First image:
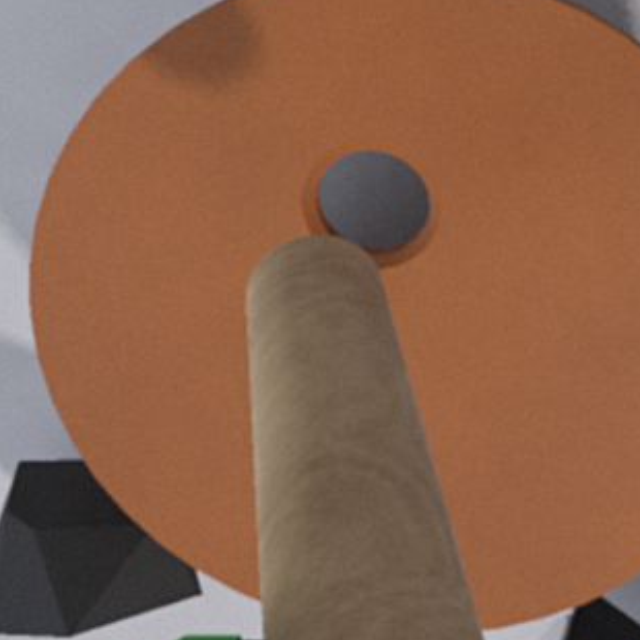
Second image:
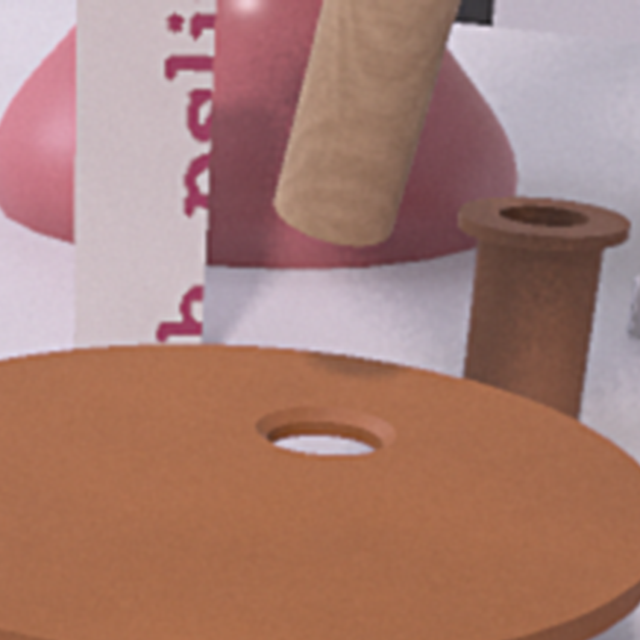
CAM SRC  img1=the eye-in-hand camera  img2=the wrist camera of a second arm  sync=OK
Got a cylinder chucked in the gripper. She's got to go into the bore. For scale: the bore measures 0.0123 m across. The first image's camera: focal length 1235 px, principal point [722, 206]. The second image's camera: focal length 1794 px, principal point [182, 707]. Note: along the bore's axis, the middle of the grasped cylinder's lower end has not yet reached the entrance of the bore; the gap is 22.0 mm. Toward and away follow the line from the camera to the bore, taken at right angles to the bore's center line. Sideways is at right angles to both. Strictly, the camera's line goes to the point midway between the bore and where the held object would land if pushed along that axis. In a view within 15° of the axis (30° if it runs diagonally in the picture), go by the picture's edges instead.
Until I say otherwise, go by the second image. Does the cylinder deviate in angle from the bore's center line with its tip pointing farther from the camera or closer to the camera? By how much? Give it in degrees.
Farther, 12 deg
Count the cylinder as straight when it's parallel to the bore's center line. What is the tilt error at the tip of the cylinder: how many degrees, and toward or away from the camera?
12° away from the camera
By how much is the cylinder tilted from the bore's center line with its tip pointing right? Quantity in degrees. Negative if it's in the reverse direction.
-10
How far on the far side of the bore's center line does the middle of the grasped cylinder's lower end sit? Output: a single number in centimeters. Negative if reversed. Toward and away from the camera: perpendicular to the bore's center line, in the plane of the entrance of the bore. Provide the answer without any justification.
0.06
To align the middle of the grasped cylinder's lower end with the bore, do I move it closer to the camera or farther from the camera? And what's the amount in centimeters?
Closer, 0.06 cm
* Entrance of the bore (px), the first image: [371, 207]
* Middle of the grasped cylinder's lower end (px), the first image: [316, 295]
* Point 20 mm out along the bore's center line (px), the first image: [331, 283]
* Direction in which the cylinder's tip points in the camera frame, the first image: [-0.35, -0.35, 0.87]
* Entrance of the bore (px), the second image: [325, 429]
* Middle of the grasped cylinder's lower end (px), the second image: [333, 214]
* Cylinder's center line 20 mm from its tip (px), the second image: [387, 15]
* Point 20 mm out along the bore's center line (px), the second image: [340, 237]
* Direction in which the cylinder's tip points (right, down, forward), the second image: [-0.19, 0.73, 0.65]
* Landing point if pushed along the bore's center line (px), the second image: [317, 427]
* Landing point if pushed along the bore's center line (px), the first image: [361, 209]
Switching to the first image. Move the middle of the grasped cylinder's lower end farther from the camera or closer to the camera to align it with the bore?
Closer
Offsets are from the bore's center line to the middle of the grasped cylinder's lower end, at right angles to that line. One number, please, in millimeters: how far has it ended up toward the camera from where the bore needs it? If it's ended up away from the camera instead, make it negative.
-0.7 mm
